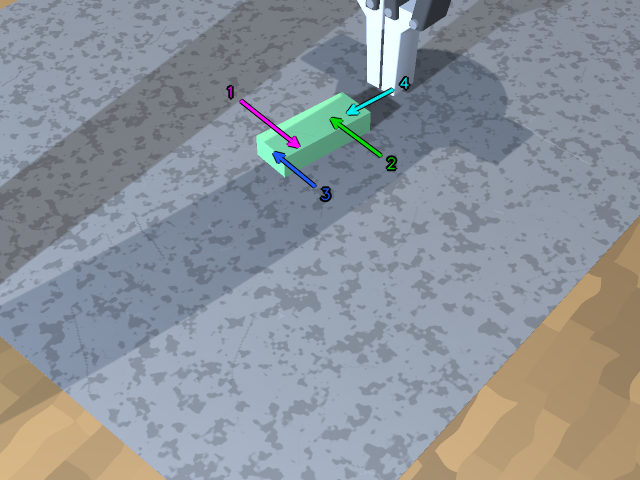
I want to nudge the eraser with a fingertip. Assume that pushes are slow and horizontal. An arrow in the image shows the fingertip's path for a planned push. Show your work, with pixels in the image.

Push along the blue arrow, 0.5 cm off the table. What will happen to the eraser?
Center of mass: [314, 133]
Path: [314, 185] to [275, 153]
Looking along the push, its line passes 2.3 cm left of the center of mass.
Pushing on the left turns it clockwise.
Answer: It slides, and turns clockwise by about 35° (seen from above).
